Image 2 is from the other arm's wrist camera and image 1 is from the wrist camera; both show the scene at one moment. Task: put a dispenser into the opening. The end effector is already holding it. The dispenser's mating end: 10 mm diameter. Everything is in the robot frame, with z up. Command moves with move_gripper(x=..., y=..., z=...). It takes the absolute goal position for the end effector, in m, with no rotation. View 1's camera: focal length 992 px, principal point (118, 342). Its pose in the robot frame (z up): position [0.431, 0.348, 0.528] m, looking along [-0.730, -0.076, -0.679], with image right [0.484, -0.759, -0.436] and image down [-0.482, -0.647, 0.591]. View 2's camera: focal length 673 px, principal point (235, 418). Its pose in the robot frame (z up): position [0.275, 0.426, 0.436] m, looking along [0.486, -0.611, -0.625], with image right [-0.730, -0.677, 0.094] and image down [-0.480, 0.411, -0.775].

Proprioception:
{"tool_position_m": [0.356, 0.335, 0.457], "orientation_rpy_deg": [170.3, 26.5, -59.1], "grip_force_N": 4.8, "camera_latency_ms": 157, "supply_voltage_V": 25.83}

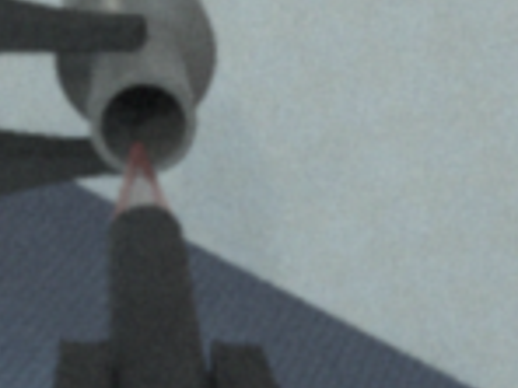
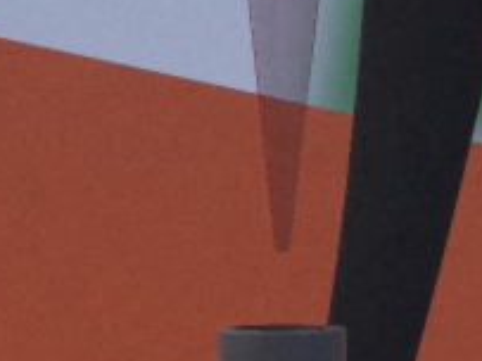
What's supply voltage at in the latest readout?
25.83 V
